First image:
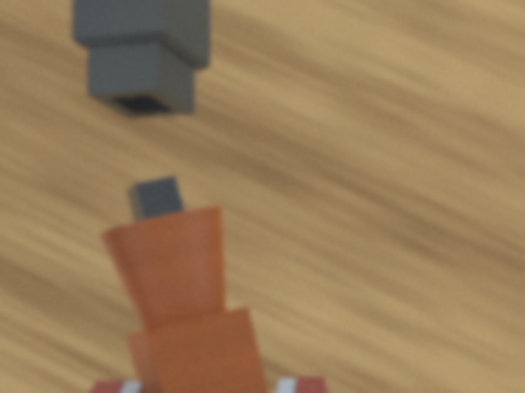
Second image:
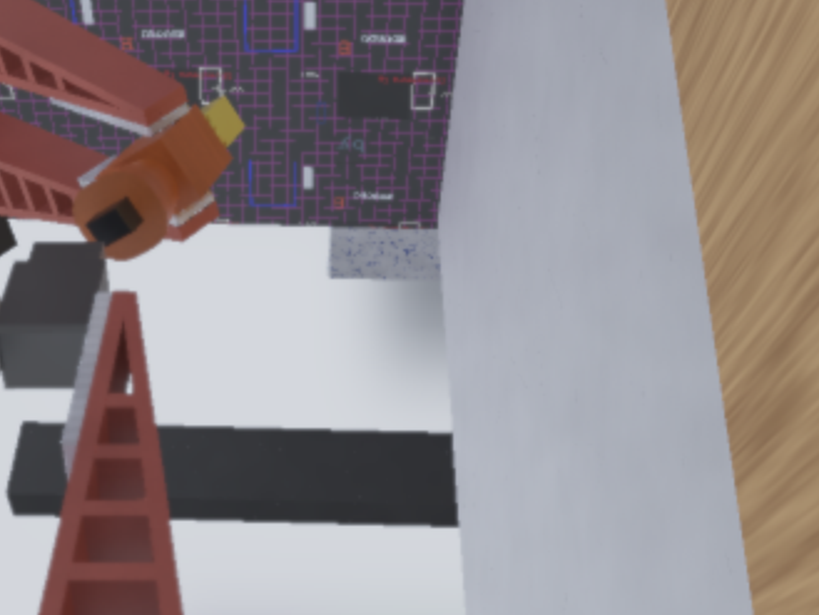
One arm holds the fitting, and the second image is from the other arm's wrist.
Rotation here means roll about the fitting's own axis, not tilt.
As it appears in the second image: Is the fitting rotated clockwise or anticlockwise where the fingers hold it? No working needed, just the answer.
anticlockwise
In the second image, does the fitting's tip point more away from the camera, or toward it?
toward
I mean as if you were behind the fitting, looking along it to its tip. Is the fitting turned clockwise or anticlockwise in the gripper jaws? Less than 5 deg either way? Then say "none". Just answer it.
clockwise
